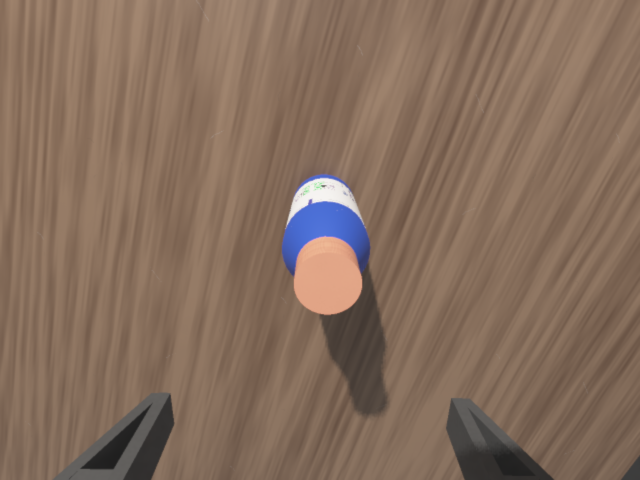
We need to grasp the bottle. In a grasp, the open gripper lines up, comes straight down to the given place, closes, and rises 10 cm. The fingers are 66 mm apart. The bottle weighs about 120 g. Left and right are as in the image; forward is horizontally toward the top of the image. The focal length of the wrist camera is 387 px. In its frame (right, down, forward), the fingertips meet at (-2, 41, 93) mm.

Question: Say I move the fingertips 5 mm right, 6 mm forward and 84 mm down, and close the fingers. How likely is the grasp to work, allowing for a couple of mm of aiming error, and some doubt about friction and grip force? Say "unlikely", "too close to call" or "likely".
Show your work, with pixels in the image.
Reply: Open fingertips: (249, 253) and (400, 257)
Their height above the table: 113 mm
Way in: clear.
The fingers overlap it by 14 mm from their tips.
Width at the pads: 27 mm
Once gripped, the pads press on it about 10° from head-on.
Weight: about 120 g
Center of mass: (325, 229), 7 mm horizontally from the middle of where it's gripped
The pads can hold that.
Answer: likely
